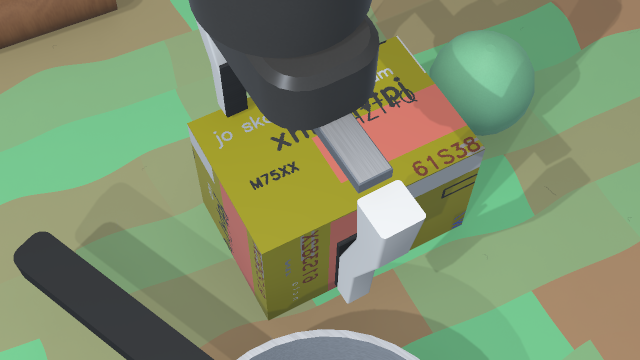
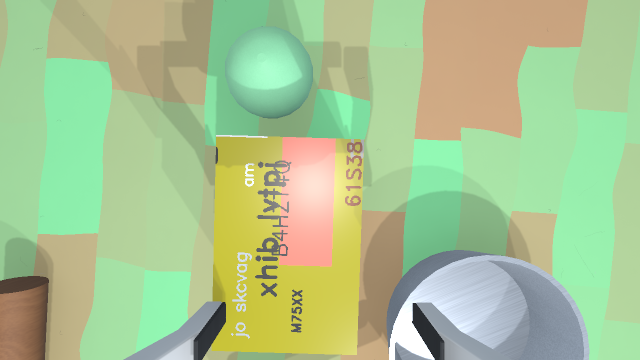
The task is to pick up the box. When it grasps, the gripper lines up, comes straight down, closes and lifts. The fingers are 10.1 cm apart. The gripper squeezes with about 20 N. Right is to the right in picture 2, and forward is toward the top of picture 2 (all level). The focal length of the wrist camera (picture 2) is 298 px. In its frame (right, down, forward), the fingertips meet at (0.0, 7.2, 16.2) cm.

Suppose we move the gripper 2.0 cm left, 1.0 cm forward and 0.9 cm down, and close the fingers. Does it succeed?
Yes
